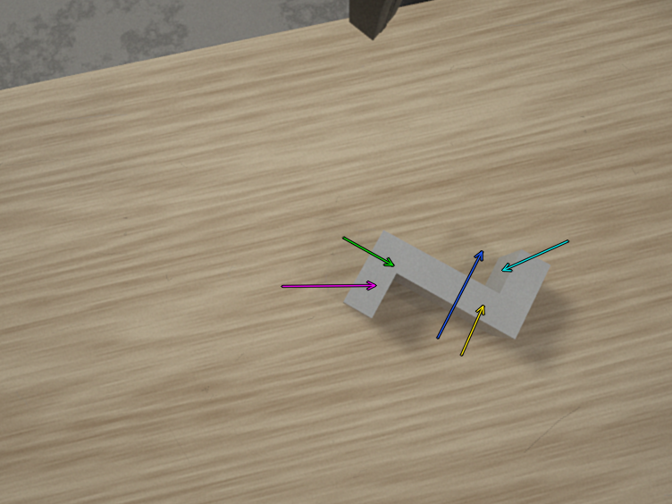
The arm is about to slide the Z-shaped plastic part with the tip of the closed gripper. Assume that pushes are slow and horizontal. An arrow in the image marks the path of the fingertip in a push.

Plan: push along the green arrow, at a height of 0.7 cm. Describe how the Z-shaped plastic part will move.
It slides along with almost no turn.
